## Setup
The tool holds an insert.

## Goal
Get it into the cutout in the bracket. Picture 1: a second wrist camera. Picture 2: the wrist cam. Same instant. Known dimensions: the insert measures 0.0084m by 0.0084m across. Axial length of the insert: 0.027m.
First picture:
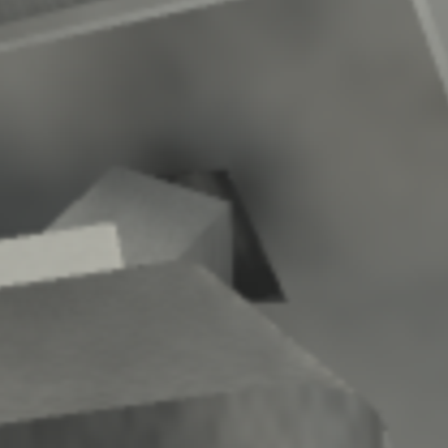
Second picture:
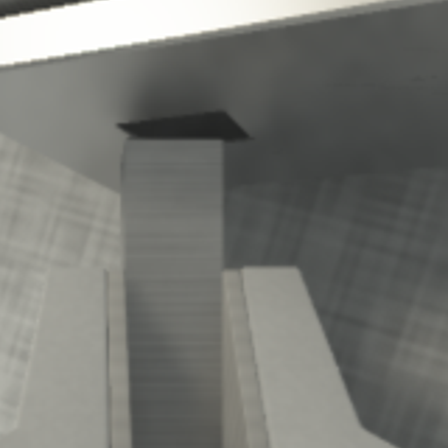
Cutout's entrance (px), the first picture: (196, 240)
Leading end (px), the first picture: (177, 233)
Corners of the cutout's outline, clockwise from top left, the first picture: (112, 183), (225, 171), (283, 299), (170, 301)
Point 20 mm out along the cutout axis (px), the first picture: (5, 436)
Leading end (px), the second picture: (169, 149)
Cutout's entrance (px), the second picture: (186, 132)
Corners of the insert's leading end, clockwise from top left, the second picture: (124, 137), (222, 137), (209, 161), (120, 161)
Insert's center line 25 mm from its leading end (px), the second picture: (169, 427)
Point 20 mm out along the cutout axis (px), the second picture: (186, 355)
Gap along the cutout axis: 1 mm
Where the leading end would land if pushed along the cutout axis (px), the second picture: (169, 133)
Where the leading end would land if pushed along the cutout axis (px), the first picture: (190, 220)
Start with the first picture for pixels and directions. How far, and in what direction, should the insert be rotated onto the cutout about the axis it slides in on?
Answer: 24 degrees counterclockwise
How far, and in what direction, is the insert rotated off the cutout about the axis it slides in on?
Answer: 24 degrees clockwise
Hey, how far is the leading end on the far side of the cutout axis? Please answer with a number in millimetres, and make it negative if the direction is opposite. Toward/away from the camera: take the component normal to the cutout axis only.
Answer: -1
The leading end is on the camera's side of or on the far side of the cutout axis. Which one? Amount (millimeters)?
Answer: Camera's side, 1 mm
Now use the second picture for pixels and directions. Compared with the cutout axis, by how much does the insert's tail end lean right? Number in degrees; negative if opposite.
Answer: 0
